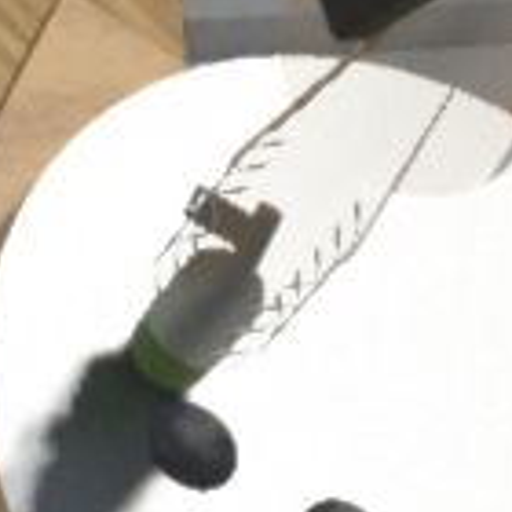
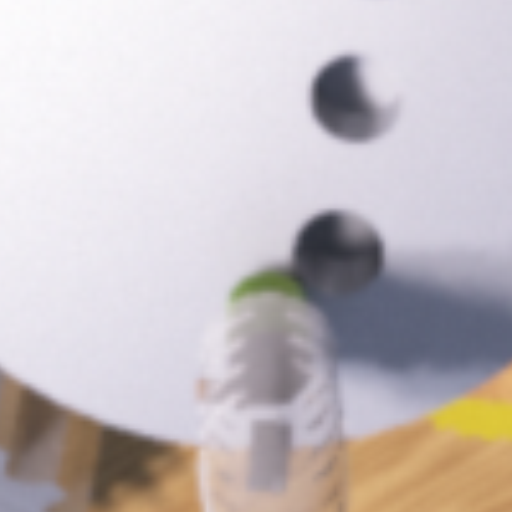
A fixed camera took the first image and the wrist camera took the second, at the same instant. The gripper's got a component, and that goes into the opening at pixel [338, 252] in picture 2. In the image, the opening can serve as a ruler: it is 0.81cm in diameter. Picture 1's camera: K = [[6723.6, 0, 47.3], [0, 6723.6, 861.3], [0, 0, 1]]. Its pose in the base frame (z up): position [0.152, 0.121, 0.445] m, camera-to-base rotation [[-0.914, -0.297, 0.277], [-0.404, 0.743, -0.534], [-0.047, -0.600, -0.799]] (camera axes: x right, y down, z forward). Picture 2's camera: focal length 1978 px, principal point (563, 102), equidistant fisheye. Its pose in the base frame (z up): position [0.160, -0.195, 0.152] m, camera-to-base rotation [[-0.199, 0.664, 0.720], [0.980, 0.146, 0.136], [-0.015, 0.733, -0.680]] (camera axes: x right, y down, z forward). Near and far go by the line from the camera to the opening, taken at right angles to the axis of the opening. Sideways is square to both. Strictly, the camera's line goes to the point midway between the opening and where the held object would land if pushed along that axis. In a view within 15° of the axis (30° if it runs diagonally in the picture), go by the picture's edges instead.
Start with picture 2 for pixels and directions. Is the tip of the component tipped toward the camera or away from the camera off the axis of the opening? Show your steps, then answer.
If it were straight, the component would be seen about 24° from end-on
It's seen about 28° from end-on
Its tail end leans 28 - 24 = 4° away from the camera, so its tip points toward the camera
So: Toward
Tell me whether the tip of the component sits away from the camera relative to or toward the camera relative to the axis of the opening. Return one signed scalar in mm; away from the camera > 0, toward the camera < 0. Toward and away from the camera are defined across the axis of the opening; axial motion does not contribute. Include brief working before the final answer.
Picture 2: tip at (266, 306), opening at (338, 252)
Picture 1: tip at (171, 349), opening at (193, 446)
Let g be the gap along the axis, d the offset away from picture 2's camera, and s the offset to the right in picture 2
s ≈ -5.6 mm
In picture 2 it looks 5.4 mm out along the axis: 0.38 g + 0.92 d + 0.04 s = 5.4
In picture 1 it looks 4.2 mm out along the axis: 0.62 g - 0.17 d - 0.77 s = 4.2
Solving: g = 1.3 mm, d = 5.6 mm
So: 5.6
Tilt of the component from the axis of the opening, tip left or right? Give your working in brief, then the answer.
Tip at (266, 306)
30 mm back along its center line: (276, 492)
If it were straight, that would be at (236, 469)
The difference has a component of 42.5 px right
At about 13.48 px/mm, that's 42.5 / 13.48 = 3.2 mm
Its tail end leans asin(3.2 / 30) = 6° that way, so its tip points left
So: Left
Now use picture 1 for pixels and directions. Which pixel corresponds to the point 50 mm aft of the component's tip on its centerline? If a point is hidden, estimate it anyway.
(413, 64)
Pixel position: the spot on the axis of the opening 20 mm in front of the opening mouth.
(308, 329)
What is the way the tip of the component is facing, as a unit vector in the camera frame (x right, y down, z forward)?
[-0.33, 0.34, 0.88]
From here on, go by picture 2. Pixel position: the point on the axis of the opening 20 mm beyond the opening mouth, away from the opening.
(328, 349)
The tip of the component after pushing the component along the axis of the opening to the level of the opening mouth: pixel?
(267, 299)
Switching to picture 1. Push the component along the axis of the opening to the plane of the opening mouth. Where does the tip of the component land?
(163, 357)
